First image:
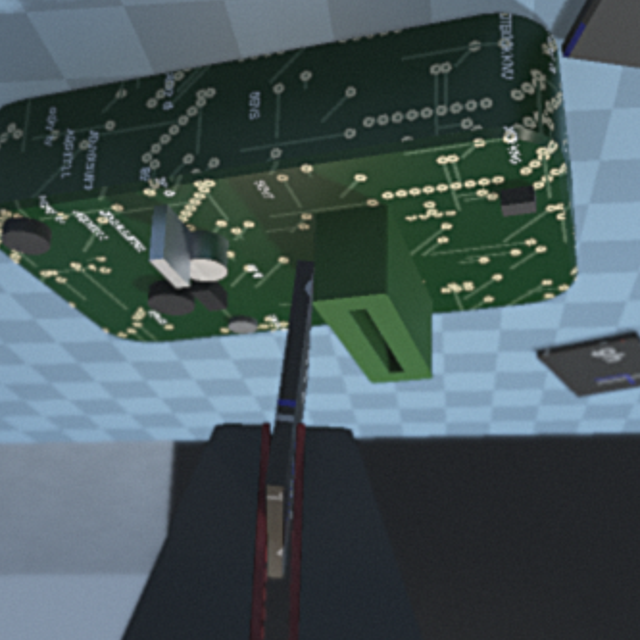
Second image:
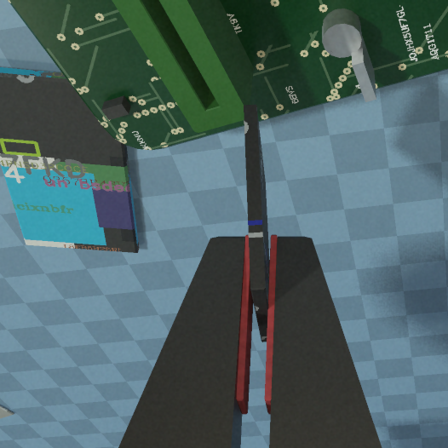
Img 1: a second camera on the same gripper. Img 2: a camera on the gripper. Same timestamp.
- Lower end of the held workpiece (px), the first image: (303, 321)
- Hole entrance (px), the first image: (378, 344)
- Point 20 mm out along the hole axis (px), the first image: (377, 470)
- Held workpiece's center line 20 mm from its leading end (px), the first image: (286, 448)
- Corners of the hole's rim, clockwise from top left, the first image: (347, 311), (365, 309), (404, 372), (389, 373)
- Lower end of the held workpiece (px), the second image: (255, 146)
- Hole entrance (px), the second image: (179, 51)
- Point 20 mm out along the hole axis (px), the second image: (161, 133)
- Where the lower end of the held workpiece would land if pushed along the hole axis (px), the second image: (256, 130)
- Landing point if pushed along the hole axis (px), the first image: (304, 292)
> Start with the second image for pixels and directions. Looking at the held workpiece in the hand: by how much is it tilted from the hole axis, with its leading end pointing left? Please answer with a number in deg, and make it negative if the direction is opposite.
7.5
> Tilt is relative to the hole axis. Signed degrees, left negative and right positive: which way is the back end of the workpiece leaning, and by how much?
+7.5°
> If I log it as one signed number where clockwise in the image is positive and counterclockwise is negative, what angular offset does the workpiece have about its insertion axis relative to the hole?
19.2°
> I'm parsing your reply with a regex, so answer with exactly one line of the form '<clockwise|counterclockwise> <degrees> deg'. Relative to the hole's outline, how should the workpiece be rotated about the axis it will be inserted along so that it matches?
counterclockwise 19.2 deg
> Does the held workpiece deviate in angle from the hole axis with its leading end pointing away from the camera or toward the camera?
Toward
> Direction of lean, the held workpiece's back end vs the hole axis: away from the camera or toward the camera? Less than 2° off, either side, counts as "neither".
Away
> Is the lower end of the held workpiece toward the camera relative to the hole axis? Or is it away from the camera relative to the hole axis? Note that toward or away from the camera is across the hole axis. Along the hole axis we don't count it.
Away
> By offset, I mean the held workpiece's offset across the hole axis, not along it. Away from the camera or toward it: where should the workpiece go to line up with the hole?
Toward it
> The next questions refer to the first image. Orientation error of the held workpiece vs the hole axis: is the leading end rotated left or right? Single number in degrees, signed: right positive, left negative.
3.8
